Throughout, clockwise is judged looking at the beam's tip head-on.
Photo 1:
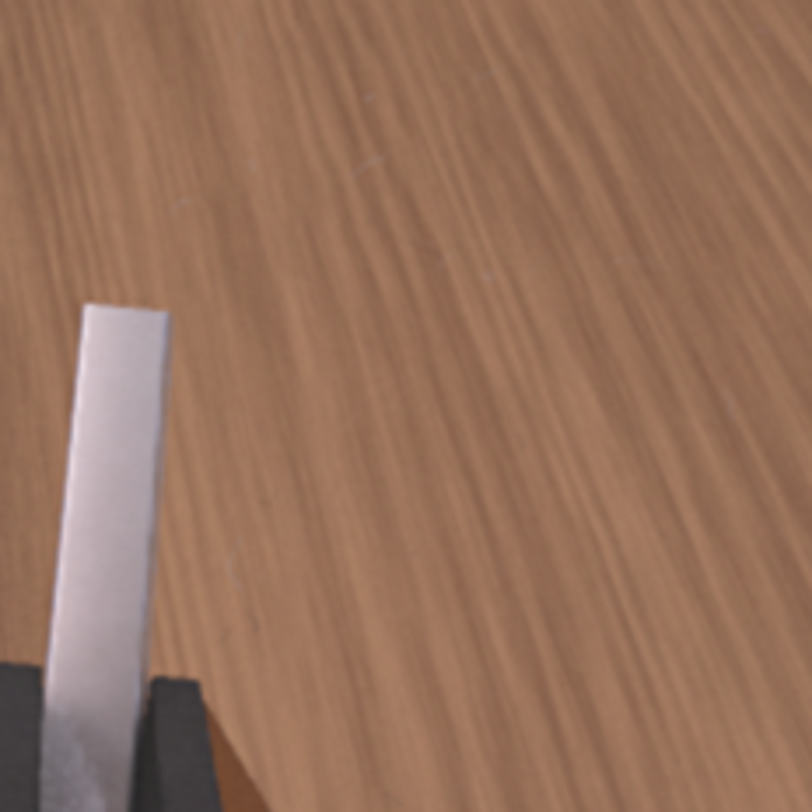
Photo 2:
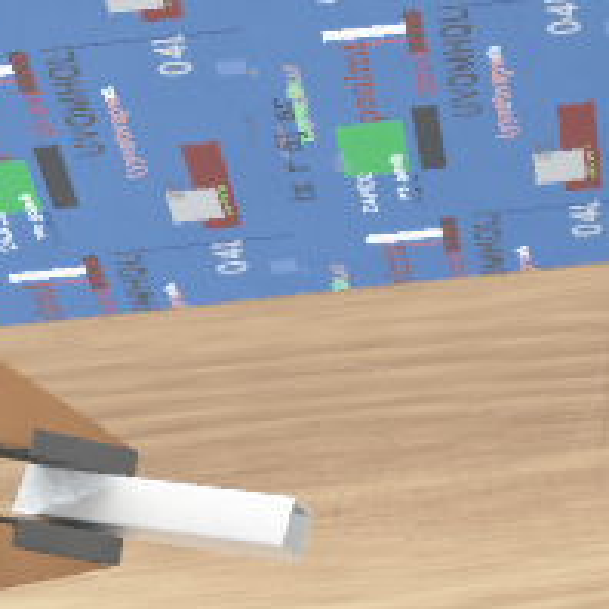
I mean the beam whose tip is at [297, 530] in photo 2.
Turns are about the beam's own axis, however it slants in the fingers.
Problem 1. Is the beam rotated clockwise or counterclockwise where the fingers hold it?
clockwise
